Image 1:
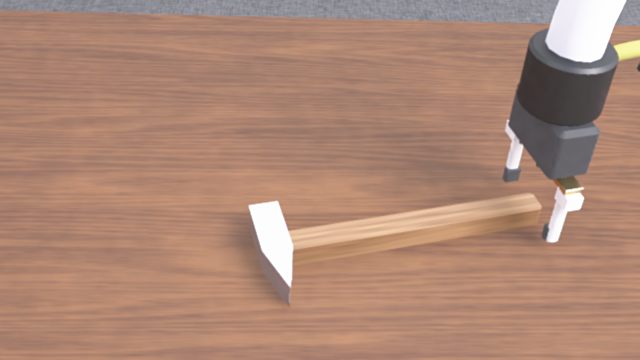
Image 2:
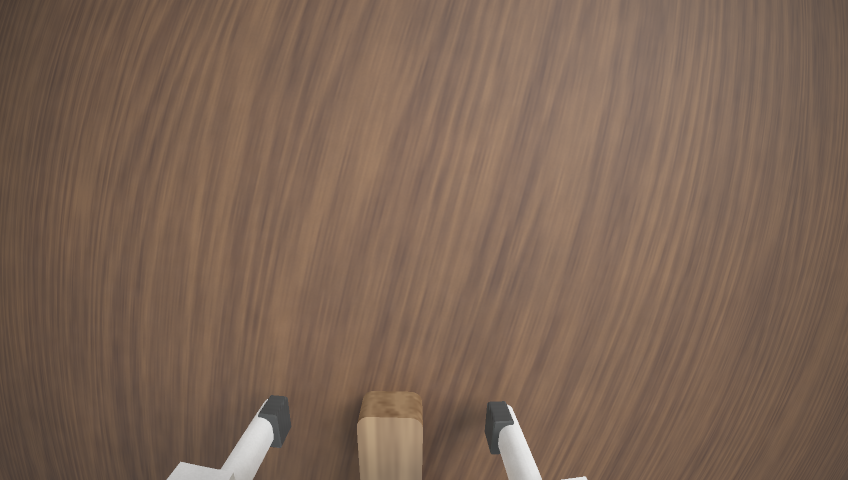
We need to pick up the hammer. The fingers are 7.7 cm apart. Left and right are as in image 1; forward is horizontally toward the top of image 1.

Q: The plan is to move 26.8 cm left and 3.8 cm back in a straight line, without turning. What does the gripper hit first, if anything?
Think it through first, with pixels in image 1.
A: Path of the gripper's tip: (529, 207) to (249, 226)
Height above the table: 1.1 cm to 1.1 cm
After 20.0 cm, a finger hits the hammer at (343, 241).
Answer: The hammer
